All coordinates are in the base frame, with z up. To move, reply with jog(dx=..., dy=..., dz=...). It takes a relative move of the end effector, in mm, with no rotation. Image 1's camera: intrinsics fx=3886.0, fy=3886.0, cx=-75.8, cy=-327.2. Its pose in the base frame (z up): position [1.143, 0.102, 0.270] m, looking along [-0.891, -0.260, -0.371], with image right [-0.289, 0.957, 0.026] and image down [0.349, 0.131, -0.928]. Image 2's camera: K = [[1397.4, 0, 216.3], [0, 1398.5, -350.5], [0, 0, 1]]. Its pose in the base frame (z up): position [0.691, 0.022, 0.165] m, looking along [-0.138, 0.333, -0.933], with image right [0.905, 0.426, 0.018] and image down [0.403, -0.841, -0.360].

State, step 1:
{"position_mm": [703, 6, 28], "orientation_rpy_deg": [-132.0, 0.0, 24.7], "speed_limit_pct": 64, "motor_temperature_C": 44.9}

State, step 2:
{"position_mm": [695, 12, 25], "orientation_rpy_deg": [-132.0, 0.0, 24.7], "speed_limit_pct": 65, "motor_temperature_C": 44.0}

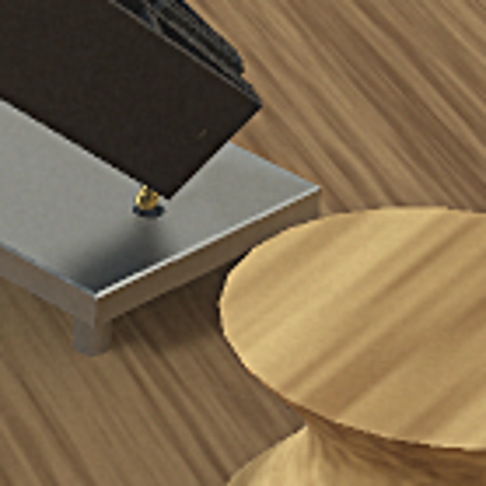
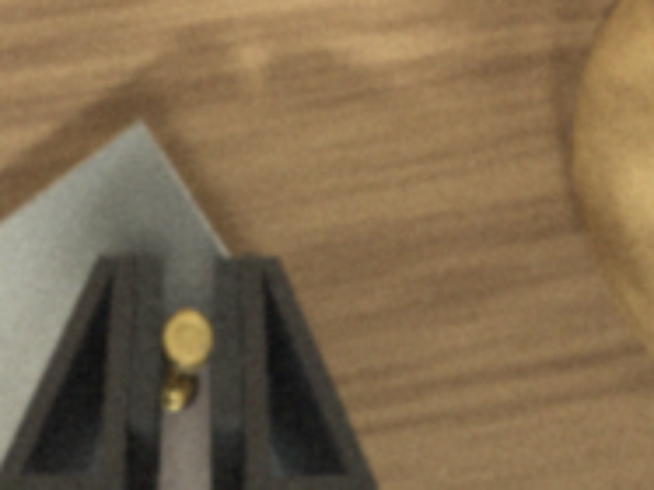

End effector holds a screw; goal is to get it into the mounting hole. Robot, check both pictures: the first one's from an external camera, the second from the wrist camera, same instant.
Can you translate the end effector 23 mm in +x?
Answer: jog(dx=23, dy=0, dz=0)
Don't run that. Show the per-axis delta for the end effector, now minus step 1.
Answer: [-8, 6, -3]
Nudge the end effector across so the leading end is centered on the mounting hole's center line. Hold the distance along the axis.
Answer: jog(dx=0, dy=1, dz=0)
